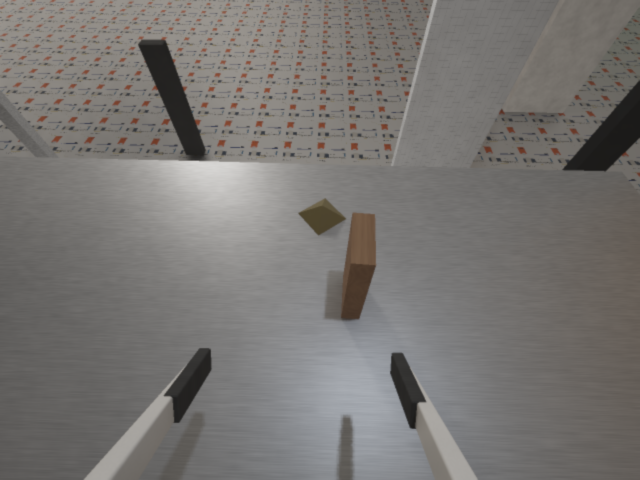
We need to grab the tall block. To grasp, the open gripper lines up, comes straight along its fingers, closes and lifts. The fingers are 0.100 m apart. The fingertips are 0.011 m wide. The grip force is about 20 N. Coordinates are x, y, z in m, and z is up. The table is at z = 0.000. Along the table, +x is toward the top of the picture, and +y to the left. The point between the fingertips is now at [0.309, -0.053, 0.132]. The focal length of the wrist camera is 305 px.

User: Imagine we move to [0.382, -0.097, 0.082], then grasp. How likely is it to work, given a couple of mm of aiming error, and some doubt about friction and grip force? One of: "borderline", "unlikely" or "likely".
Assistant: borderline
